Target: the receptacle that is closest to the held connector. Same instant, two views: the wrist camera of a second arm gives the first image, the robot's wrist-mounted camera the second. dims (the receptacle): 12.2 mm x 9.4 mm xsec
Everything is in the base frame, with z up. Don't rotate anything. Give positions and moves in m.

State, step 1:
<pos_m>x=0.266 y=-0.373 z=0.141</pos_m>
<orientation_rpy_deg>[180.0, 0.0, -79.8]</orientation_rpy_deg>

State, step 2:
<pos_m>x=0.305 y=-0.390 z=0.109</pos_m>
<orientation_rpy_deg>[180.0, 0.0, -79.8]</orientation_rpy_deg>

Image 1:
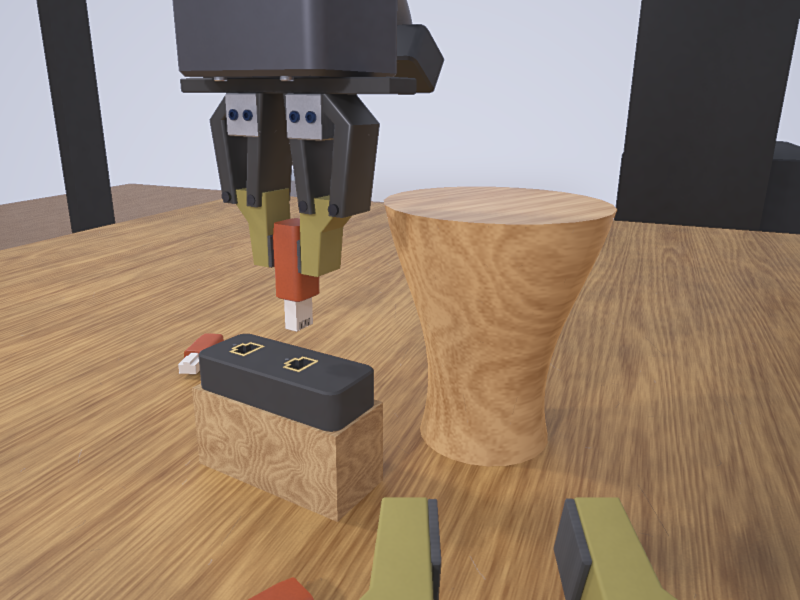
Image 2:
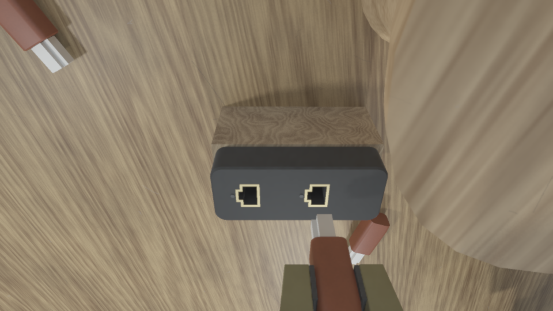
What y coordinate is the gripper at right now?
-0.390 m

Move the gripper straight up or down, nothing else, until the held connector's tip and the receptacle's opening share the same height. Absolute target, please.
x=0.305 y=-0.390 z=0.090

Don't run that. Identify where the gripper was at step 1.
x=0.266 y=-0.373 z=0.141
